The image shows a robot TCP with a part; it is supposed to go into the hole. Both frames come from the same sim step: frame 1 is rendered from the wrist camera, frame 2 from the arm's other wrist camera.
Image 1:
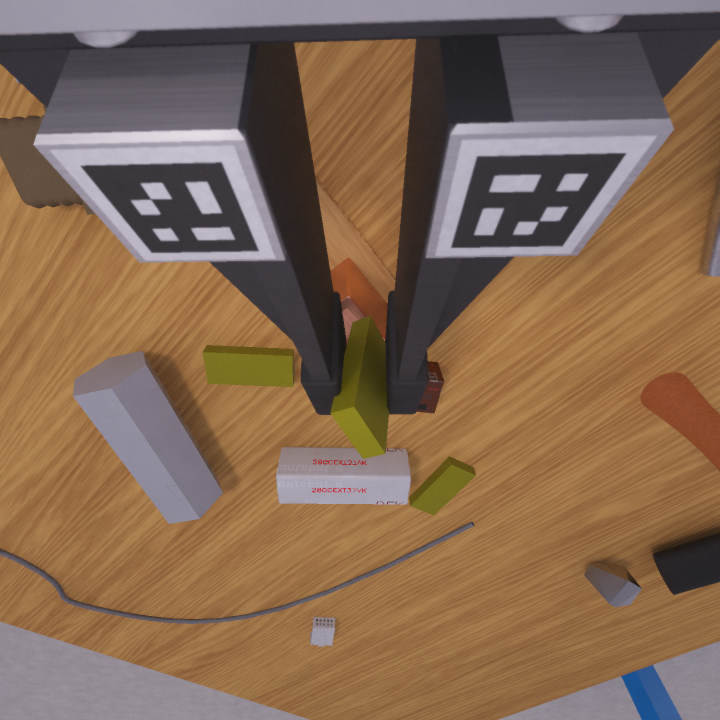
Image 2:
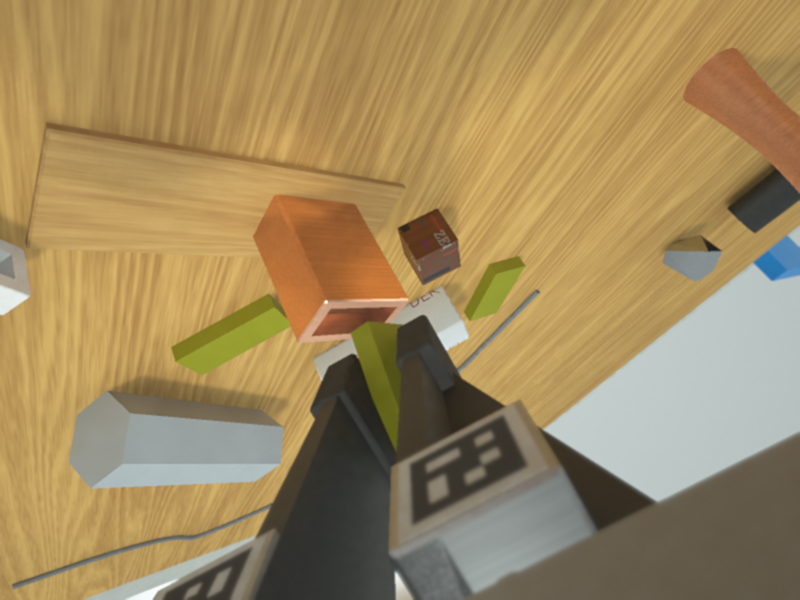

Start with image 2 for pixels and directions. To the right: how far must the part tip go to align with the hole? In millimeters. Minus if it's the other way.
-5.6
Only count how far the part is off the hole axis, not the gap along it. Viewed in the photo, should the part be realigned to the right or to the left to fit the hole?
Left
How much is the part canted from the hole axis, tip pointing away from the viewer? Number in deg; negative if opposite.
-7
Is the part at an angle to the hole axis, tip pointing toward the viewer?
Yes
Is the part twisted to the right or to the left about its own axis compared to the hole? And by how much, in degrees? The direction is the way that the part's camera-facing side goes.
11 deg right
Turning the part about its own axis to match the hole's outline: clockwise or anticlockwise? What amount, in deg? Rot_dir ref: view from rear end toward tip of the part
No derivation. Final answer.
11 deg anticlockwise
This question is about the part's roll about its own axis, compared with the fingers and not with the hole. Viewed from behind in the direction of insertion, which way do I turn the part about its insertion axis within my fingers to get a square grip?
Clockwise
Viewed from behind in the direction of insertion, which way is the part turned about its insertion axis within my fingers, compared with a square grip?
Anticlockwise
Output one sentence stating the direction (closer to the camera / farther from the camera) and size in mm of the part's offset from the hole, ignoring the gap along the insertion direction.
The part is 6.6 mm closer to the camera.
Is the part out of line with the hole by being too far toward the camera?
Yes
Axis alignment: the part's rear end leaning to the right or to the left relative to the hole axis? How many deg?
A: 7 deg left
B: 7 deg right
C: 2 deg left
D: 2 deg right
A
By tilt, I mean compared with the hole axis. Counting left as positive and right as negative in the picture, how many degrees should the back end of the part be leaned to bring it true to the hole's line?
-7°
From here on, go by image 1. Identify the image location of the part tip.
(373, 340)
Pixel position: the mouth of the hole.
(354, 341)
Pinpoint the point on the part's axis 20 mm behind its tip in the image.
(367, 378)
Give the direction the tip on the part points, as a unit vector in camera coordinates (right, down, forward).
[0.12, -0.61, 0.78]
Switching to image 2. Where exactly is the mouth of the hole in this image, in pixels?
(355, 321)
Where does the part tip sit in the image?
(381, 328)
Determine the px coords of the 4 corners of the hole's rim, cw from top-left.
(330, 308), (397, 306), (377, 331), (310, 336)
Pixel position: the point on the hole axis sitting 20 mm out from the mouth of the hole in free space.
(384, 378)
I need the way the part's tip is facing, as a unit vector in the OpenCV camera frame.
[-0.34, -0.87, 0.36]
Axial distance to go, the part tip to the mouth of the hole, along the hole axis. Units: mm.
9.2 mm
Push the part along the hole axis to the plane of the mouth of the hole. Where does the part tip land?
(367, 302)
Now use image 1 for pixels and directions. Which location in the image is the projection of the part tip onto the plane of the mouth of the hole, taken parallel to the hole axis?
(372, 327)
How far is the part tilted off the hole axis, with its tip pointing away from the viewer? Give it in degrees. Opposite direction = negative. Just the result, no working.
-5
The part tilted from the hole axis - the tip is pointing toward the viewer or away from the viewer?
Toward
